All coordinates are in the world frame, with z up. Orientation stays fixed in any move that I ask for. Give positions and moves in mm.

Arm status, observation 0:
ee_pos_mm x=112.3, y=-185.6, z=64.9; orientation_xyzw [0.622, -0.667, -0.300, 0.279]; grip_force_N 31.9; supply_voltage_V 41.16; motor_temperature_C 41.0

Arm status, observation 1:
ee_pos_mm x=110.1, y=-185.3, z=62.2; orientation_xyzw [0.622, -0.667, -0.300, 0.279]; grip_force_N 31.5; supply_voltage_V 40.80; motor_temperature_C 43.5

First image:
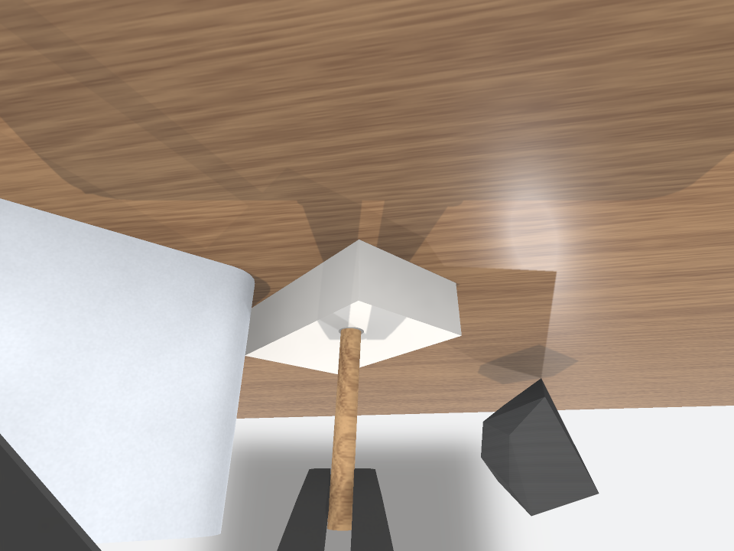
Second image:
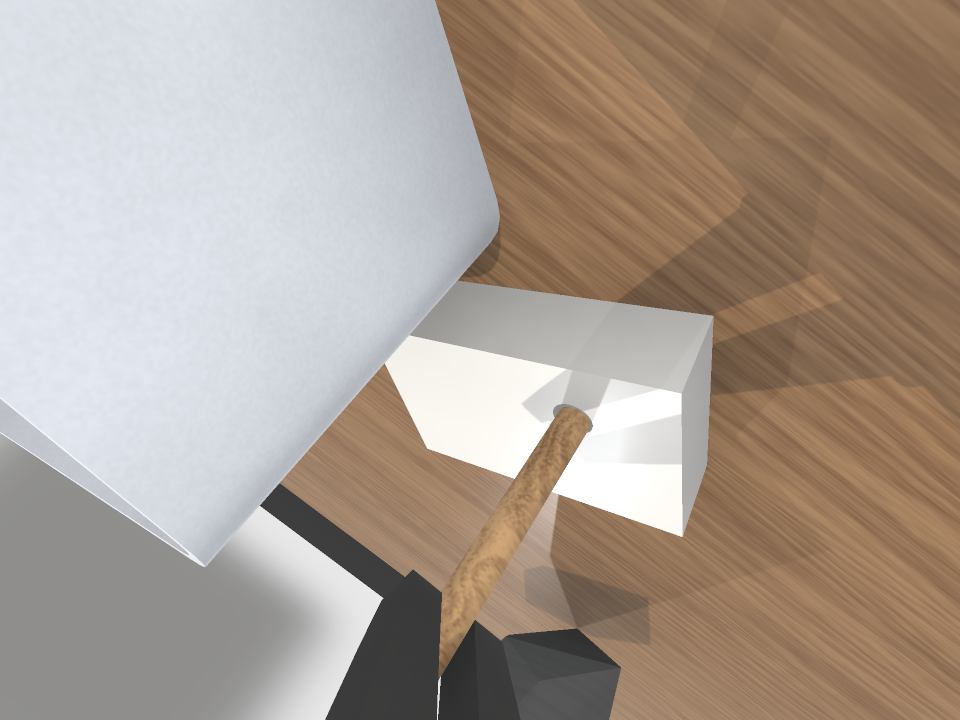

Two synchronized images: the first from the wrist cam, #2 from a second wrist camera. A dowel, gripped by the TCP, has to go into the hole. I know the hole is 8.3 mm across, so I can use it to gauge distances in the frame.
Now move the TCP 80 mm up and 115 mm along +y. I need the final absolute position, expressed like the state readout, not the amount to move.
x=110.1, y=-70.3, z=142.2
